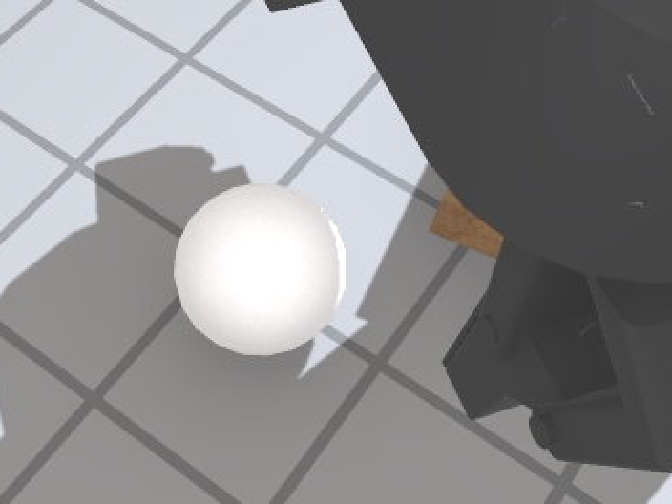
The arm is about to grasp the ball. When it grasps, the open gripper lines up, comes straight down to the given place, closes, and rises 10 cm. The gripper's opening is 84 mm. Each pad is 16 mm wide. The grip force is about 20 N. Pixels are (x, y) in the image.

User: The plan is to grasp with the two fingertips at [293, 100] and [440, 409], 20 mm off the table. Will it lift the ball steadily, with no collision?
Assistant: No
